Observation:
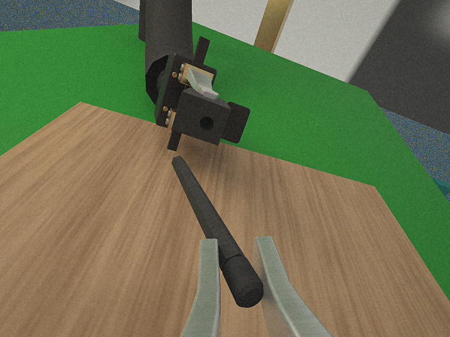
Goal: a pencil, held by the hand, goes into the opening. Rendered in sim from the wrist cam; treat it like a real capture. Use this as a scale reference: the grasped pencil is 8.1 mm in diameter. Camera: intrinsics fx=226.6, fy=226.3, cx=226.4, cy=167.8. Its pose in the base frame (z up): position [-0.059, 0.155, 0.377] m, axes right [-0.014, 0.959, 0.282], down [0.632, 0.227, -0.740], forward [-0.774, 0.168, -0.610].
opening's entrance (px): (206, 124)
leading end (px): (174, 155)
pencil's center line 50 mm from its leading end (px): (192, 187)
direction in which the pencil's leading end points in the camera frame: [-0.37, -0.36, 0.86]
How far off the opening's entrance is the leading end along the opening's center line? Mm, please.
Can't tell exactly when looking along the axis: roughly 0 to 6 mm. A side view would help.
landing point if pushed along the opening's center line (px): (174, 155)
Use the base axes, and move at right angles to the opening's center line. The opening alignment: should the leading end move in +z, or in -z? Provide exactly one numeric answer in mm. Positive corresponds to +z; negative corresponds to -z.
+24
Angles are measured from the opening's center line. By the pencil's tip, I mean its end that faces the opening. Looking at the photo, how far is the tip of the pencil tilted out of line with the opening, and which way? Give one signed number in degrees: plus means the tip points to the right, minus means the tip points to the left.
-17°
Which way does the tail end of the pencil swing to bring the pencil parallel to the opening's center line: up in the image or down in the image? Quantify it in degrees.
up, 1°
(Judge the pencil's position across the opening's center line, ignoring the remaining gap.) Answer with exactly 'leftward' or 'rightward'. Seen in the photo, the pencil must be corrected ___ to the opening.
rightward
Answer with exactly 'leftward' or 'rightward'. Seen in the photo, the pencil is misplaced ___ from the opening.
leftward
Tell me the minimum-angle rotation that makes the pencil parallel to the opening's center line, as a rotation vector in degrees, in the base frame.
[5, 3, -16]
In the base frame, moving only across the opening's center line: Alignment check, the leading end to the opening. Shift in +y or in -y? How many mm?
+y, 16 mm
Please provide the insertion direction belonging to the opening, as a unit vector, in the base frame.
[-0.95, 0.00, -0.32]
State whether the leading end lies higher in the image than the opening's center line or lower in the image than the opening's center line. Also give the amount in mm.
lower, 20 mm
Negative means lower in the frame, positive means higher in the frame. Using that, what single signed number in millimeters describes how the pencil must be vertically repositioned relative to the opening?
+20 mm
